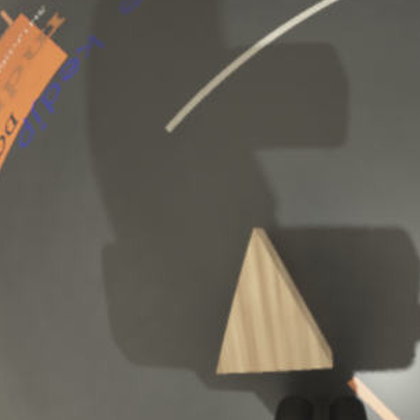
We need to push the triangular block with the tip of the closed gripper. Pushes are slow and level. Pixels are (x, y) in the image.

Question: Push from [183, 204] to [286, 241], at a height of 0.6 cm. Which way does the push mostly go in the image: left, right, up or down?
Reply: right

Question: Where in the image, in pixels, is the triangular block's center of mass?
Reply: [269, 320]

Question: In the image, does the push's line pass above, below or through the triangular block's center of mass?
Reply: Above it

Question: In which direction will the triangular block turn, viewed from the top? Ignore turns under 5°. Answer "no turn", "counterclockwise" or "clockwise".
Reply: clockwise
